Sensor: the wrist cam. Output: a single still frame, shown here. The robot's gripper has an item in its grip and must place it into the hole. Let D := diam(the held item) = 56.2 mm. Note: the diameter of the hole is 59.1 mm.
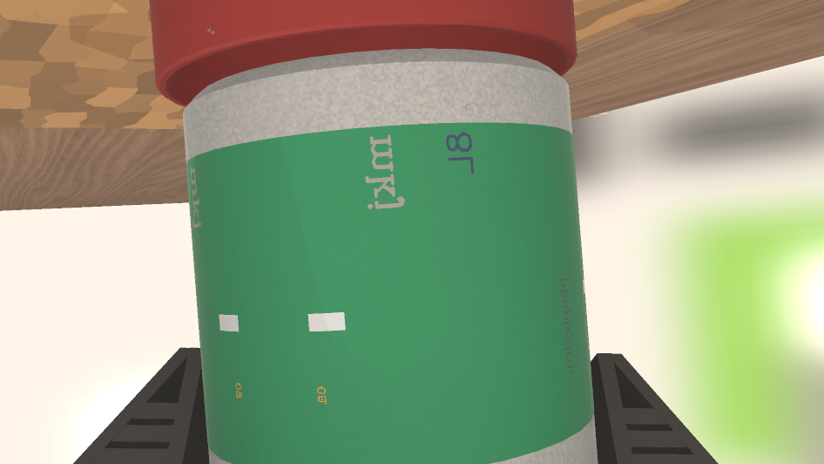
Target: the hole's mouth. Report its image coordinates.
(369, 85)
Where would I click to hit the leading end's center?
(376, 96)
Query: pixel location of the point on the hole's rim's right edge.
(561, 71)
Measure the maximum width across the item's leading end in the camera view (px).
354
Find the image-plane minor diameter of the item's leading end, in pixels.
73
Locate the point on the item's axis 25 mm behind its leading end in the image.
(389, 261)
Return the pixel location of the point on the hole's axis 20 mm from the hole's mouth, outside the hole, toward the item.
(379, 216)
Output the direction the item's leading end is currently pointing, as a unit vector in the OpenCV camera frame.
[-0.08, -1.00, 0.00]
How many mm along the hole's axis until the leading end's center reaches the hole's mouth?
2 mm
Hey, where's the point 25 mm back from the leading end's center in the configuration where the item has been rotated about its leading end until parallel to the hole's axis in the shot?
(389, 261)
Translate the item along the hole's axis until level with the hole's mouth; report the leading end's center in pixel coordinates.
(375, 83)
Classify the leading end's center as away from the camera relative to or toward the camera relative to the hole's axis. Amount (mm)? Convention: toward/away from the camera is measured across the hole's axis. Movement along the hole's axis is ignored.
1 mm toward
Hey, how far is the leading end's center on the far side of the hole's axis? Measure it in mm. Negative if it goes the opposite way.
-1
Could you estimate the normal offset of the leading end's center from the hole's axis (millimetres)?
1
